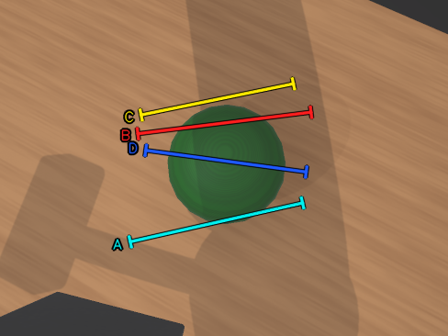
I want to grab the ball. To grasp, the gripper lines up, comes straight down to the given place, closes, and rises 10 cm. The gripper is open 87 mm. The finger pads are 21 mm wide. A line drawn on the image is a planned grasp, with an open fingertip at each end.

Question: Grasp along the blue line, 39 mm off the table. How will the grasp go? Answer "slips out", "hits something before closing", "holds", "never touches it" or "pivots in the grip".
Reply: holds
